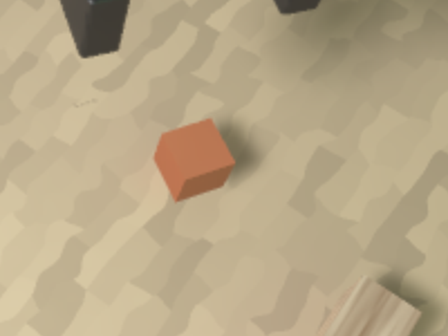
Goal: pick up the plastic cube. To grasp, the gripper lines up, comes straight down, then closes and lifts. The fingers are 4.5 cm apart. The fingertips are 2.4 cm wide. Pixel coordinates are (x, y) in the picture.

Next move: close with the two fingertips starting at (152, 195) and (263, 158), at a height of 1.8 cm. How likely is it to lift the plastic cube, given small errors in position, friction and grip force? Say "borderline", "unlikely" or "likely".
borderline
